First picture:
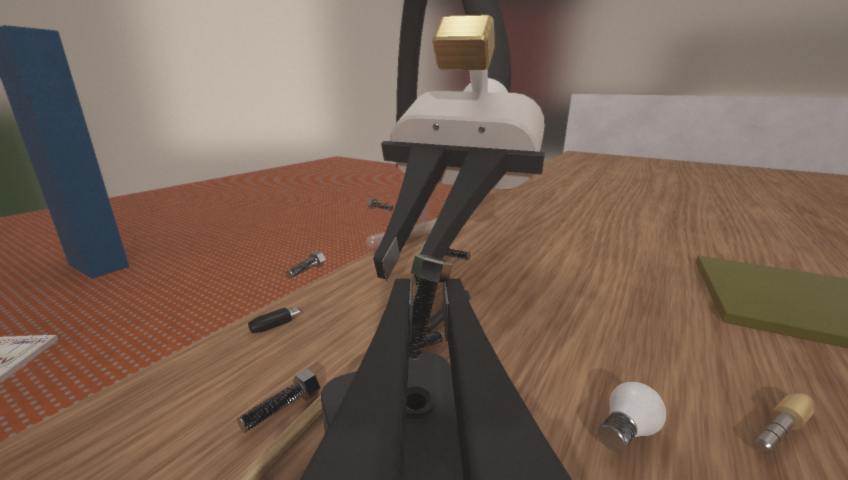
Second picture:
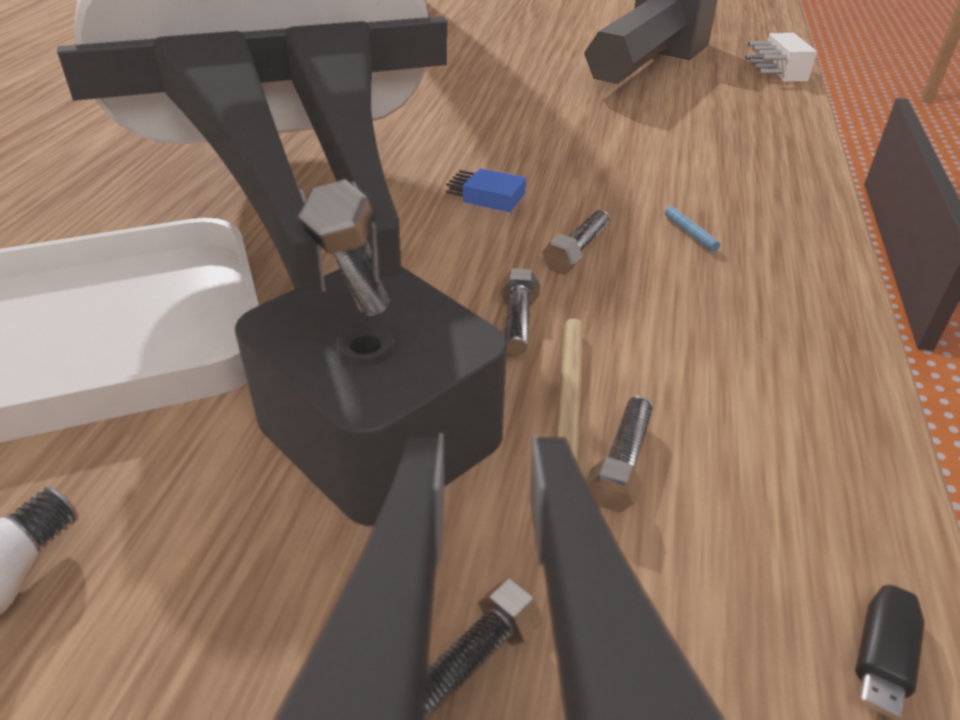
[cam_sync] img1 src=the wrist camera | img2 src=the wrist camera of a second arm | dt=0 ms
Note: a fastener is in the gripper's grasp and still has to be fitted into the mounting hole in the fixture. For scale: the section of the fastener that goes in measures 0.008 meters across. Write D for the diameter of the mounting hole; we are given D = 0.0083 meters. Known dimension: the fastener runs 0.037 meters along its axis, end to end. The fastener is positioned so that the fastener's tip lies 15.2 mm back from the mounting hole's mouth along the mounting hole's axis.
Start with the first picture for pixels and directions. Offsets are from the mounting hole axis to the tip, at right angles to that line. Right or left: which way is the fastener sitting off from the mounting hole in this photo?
left

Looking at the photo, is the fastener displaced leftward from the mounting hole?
Yes

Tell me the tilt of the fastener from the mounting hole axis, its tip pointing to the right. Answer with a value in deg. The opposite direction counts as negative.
-14

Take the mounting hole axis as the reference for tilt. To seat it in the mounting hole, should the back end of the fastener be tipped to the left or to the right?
left

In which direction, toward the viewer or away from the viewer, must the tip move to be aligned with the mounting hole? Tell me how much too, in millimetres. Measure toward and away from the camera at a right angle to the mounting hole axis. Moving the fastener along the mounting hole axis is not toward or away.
Toward, 5.1 mm

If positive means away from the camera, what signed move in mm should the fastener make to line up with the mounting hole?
-5.1 mm

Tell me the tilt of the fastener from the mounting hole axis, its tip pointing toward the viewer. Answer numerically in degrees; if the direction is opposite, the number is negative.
+18

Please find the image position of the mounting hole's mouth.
[415, 397]

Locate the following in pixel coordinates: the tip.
[409, 355]

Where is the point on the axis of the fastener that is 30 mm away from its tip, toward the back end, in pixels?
[429, 277]

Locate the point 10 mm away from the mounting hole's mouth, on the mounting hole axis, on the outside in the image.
[415, 376]

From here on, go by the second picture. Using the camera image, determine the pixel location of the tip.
[373, 302]

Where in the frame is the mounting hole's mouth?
[365, 340]

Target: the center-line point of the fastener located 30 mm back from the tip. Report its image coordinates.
[341, 227]

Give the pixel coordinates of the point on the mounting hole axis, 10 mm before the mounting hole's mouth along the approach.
[361, 309]

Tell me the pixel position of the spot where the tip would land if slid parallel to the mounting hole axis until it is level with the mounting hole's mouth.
[378, 350]

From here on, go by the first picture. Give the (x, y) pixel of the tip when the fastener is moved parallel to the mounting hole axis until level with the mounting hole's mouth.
[409, 387]

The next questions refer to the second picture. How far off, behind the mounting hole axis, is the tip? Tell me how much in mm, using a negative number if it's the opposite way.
-4.6

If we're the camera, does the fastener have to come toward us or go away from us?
away from us
